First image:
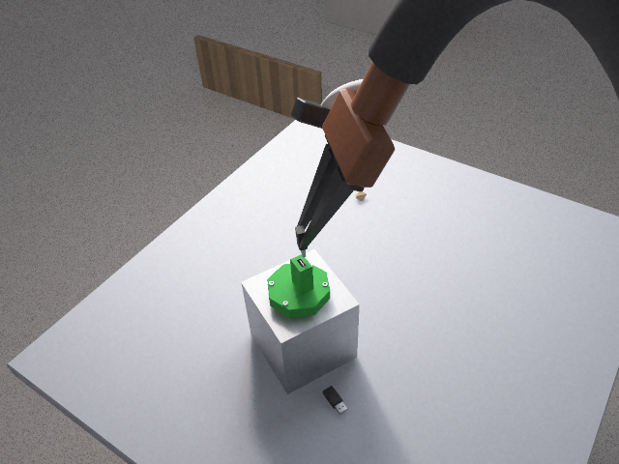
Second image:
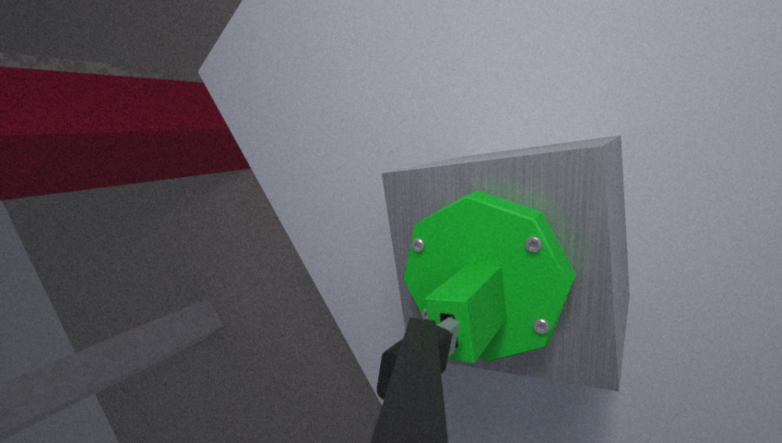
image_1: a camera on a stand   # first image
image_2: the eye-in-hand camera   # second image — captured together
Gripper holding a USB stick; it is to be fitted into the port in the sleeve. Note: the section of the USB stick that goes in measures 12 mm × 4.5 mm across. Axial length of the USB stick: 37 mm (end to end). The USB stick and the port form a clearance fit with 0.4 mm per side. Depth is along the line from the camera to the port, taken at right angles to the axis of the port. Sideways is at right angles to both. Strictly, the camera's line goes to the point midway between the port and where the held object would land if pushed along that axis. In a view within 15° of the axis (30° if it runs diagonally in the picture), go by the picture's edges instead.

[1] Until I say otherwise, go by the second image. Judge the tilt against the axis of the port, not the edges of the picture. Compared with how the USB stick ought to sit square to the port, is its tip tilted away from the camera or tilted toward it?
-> Away from the camera
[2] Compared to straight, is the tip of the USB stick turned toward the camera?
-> No
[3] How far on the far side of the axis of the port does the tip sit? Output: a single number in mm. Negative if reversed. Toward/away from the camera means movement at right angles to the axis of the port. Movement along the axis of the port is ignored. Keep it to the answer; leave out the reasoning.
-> -6.3
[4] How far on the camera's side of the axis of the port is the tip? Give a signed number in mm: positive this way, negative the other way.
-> 6.3
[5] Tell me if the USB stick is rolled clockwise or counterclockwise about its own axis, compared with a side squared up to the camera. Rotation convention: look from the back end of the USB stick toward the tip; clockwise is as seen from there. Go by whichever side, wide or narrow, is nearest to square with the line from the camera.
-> Counterclockwise
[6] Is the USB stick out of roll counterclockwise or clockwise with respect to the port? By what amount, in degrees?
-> Clockwise, 16°
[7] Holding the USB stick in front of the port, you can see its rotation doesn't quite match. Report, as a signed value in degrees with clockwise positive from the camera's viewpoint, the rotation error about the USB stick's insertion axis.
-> +16 degrees
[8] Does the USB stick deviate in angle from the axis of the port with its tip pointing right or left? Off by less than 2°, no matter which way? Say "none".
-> Right
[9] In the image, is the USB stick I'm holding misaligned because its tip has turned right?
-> Yes
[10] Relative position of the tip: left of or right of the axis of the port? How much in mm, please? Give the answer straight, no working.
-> Right, 1.6 mm
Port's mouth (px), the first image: (301, 262)
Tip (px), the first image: (303, 254)
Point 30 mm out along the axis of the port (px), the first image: (300, 245)
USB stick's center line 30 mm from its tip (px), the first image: (300, 234)
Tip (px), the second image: (451, 334)
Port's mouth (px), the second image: (449, 330)
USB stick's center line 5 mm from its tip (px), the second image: (445, 339)
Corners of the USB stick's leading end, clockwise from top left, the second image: (448, 316), (460, 321), (454, 352), (442, 347)
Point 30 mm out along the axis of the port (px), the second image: (410, 371)
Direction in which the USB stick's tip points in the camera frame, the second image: [0.53, -0.10, 0.84]
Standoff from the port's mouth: 9.2 mm
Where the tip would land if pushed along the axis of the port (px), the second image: (461, 323)
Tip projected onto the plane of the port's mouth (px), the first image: (303, 259)
